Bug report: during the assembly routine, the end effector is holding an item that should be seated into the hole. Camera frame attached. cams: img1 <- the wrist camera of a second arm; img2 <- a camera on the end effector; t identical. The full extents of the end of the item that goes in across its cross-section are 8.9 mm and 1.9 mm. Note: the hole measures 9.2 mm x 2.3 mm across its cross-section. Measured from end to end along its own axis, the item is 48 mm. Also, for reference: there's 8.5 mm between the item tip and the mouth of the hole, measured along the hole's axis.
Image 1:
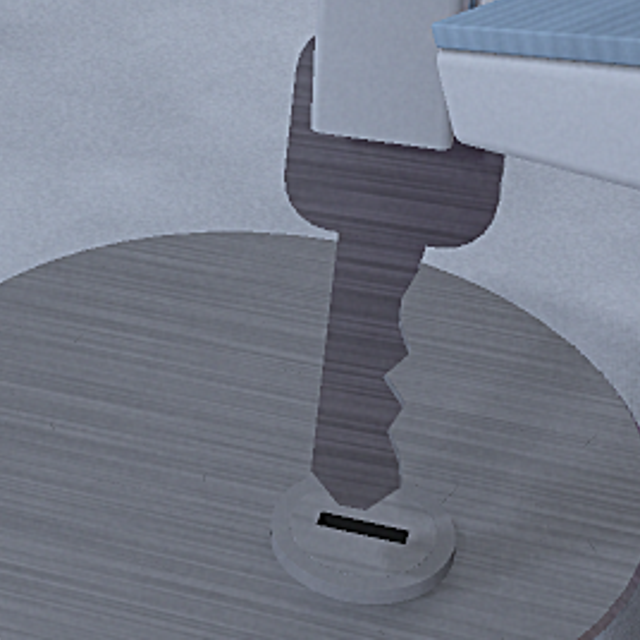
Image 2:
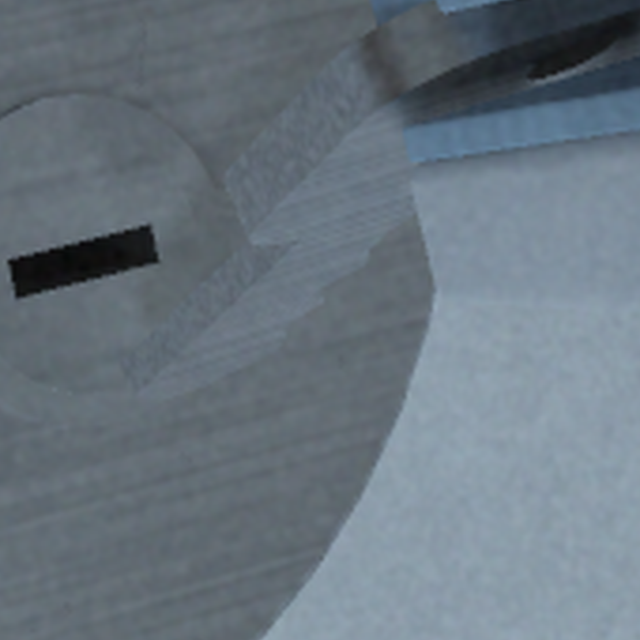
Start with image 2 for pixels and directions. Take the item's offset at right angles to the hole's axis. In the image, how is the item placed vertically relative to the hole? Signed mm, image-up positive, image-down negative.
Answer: -7 mm

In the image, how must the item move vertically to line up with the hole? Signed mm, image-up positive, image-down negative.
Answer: +7 mm

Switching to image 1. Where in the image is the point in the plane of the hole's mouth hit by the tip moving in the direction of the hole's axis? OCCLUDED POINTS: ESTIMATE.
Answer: [348, 570]

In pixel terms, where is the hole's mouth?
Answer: [362, 528]

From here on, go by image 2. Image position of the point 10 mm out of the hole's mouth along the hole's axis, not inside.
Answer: [165, 252]

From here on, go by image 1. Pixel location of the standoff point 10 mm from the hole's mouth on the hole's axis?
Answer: [368, 451]

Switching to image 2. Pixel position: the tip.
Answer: [178, 376]

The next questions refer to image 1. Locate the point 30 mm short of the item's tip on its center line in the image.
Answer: [388, 211]

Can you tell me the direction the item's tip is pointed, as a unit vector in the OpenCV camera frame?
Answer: [-0.08, 0.98, 0.18]

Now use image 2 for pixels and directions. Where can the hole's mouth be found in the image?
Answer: [83, 261]

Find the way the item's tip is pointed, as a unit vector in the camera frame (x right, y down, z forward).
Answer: [-0.24, 0.27, 0.93]

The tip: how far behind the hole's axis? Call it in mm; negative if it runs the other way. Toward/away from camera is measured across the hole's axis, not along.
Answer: 1

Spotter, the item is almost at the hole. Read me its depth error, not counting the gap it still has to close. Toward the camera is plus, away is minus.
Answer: -1 mm

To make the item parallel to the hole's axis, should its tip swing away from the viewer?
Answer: No

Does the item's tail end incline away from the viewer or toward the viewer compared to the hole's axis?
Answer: Toward

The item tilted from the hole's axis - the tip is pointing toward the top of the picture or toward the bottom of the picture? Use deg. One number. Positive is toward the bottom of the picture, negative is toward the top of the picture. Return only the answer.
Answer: 19

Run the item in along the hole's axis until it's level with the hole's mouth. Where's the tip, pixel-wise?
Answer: [109, 378]

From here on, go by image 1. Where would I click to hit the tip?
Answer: [353, 504]

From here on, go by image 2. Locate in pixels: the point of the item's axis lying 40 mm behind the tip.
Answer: [515, 64]
